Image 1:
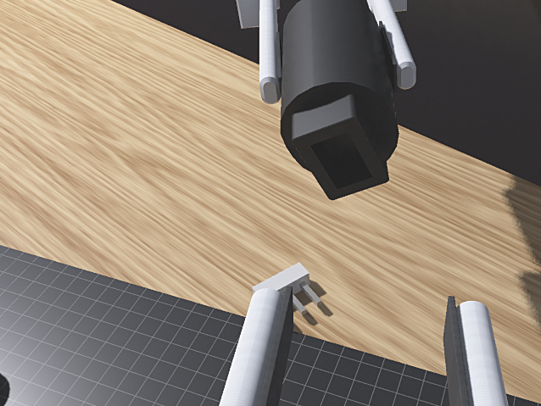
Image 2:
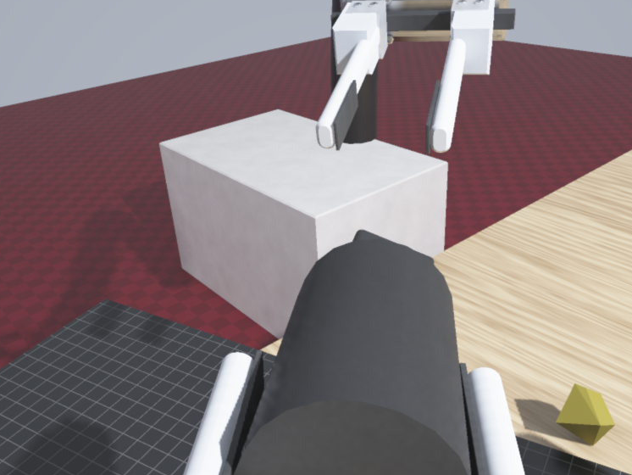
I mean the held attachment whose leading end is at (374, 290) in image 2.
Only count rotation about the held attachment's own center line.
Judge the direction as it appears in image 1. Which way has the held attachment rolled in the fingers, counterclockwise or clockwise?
Counterclockwise
